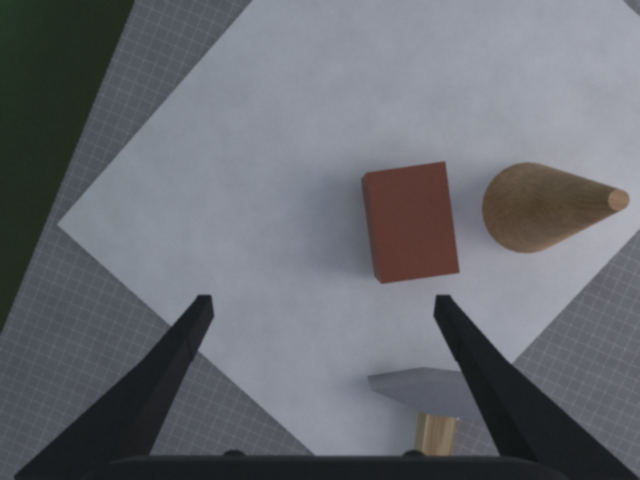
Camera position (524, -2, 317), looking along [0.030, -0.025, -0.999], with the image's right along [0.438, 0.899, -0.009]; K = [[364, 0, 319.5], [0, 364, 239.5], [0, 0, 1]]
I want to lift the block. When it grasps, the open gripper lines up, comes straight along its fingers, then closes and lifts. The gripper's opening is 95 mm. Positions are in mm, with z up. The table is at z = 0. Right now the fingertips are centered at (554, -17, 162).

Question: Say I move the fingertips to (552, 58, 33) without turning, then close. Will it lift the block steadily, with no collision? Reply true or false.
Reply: true
